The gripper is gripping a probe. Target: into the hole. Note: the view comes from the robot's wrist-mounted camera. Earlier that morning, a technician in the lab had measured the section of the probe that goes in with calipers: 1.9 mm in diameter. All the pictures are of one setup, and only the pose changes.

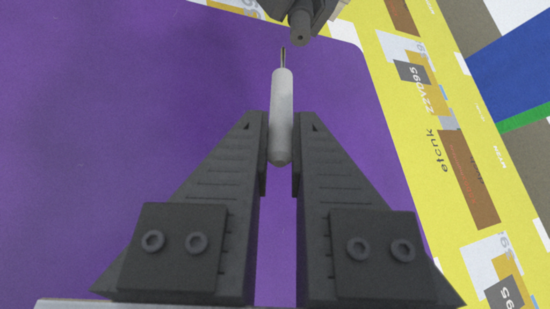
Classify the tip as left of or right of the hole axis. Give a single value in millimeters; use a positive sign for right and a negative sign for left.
-7.1
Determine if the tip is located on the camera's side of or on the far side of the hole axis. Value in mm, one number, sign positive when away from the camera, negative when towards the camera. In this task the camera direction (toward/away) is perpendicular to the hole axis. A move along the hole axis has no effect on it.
3.9
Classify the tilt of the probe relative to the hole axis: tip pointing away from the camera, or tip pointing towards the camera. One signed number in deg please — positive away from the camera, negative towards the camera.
1
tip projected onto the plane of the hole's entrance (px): (283, 45)
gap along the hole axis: 0.2 mm

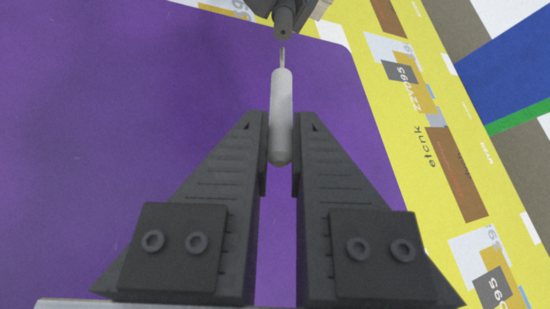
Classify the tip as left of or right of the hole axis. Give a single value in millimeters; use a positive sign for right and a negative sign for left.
0.0
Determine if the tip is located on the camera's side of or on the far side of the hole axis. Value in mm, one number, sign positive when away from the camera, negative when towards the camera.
0.1
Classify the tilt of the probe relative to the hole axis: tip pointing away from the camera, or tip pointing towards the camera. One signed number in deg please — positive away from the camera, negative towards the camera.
0
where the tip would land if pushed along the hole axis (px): (282, 32)
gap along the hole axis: 10.0 mm

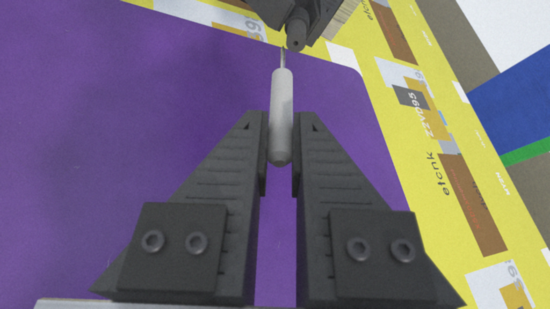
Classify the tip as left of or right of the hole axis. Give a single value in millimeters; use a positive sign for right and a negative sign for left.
-5.4
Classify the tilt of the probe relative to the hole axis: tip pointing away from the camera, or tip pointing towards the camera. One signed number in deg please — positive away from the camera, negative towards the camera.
-5
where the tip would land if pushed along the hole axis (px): (283, 42)
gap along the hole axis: 2.8 mm

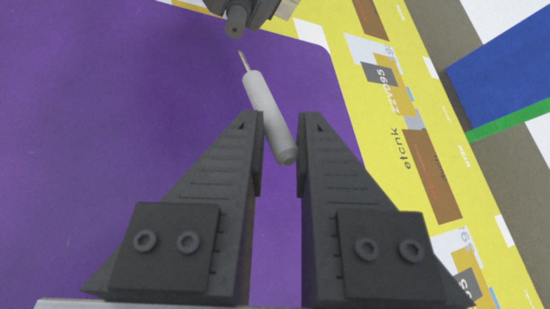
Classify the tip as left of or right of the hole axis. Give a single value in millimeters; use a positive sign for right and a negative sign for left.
3.6
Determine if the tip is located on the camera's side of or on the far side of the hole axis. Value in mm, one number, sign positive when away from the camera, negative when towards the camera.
0.2
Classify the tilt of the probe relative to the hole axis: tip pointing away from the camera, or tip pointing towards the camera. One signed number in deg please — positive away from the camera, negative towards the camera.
6
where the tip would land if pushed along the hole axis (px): (242, 32)
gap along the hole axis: 13.1 mm

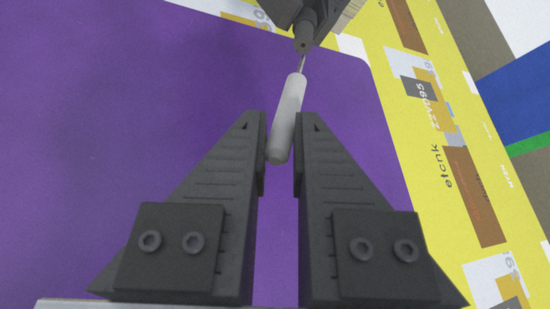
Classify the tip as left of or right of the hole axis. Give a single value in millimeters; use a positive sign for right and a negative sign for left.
0.8
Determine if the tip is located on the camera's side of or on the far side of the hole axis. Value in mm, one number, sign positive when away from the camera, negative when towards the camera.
0.4
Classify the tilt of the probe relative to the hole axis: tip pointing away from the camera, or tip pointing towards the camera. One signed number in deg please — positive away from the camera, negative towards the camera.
2
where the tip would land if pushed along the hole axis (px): (304, 46)
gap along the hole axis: 6.1 mm

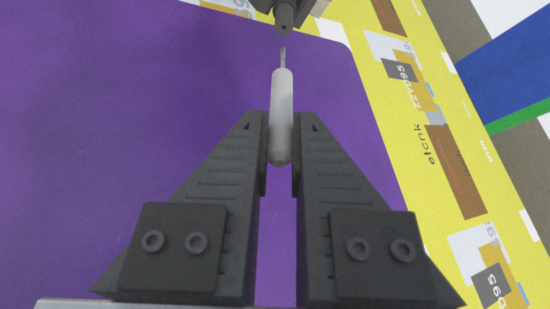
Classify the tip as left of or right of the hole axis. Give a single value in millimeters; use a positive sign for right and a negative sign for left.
0.0
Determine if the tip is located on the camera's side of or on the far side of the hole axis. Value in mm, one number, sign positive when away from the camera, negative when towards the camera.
0.0
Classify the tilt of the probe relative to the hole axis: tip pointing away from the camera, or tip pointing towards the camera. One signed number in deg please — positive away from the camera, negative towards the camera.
0
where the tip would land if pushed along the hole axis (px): (283, 27)
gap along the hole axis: 14.3 mm
